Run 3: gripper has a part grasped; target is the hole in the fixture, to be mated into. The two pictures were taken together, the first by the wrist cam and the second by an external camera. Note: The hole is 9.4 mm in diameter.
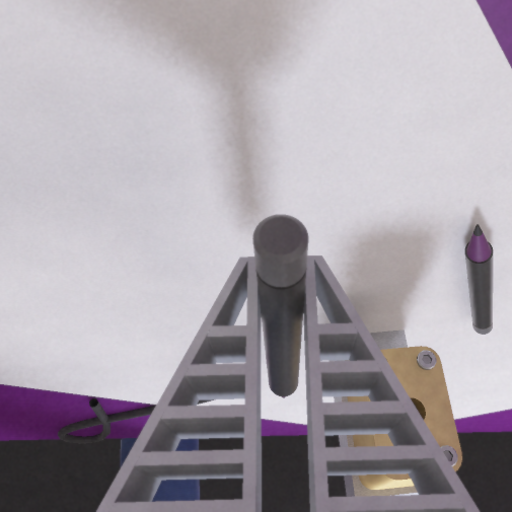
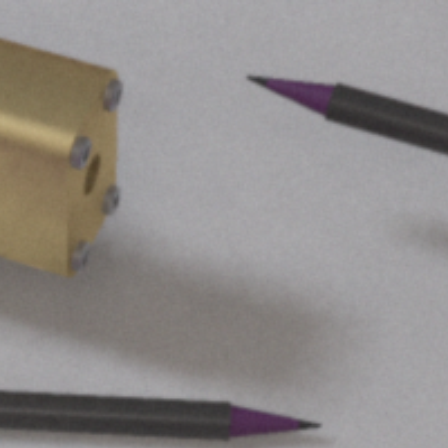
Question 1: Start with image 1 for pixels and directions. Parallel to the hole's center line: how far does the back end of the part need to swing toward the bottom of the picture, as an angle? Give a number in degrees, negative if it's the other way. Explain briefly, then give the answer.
Leading end at (283, 396)
50 mm back along its center line: (282, 350)
If it were straight, that would be at (285, 355)
The difference has a component of 4.9 px toward the top of the picture
At about 4.12 px/mm, that's 4.9 / 4.12 = 1.2 mm
Its back end leans asin(1.2 / 50) = 1° that way, so its leading end points toward the bottom of the picture
Answer: 1
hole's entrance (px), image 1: (412, 411)
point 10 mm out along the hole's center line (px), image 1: (418, 406)
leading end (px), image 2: (246, 77)
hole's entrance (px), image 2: (92, 174)
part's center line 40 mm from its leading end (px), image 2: (420, 127)
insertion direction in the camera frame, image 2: [-0.91, -0.31, 0.26]
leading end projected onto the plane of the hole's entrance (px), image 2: (166, 54)
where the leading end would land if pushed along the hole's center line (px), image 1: (283, 407)
